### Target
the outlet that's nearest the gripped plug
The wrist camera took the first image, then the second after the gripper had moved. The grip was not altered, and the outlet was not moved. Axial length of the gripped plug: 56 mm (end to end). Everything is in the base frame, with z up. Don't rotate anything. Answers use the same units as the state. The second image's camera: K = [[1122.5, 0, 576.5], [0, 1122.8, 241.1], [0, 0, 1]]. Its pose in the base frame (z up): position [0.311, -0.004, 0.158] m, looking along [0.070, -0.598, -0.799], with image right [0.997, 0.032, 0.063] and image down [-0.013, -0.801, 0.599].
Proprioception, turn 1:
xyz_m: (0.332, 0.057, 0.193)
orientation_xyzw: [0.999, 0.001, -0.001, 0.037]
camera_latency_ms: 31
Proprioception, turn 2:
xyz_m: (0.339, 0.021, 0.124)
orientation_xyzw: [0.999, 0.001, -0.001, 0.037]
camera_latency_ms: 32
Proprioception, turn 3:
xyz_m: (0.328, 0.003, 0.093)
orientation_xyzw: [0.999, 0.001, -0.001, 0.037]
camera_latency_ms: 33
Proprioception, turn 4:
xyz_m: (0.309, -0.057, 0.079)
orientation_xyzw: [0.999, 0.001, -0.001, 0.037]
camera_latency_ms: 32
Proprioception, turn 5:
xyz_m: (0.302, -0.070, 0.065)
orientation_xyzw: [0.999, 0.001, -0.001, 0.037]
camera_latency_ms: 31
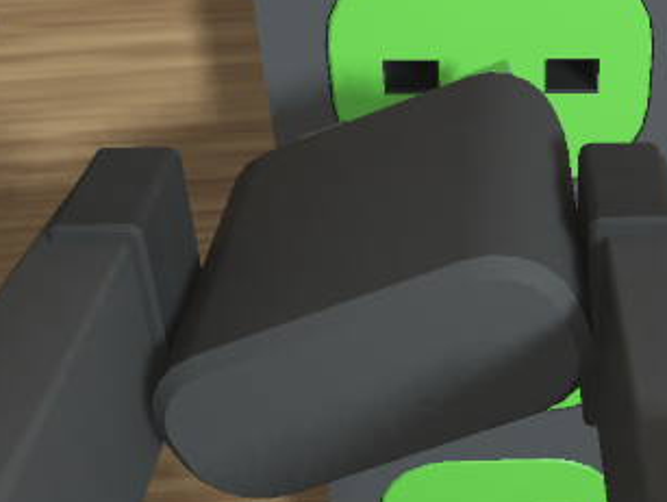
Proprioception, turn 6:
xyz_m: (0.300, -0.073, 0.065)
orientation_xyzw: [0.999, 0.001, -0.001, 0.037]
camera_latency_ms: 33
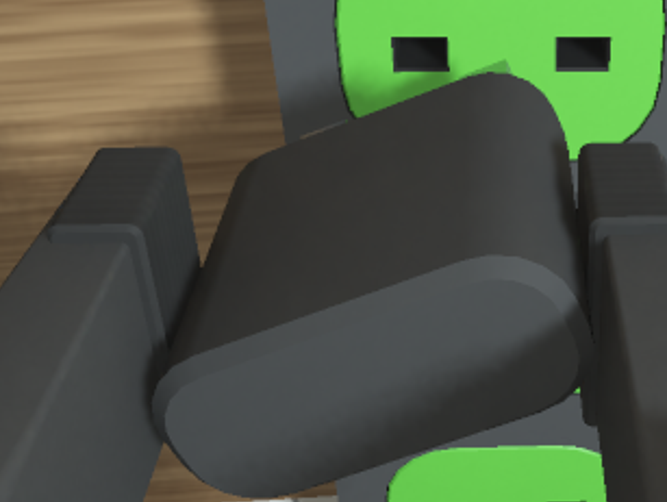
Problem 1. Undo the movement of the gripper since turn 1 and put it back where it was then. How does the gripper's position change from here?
(0.032, 0.130, 0.128)
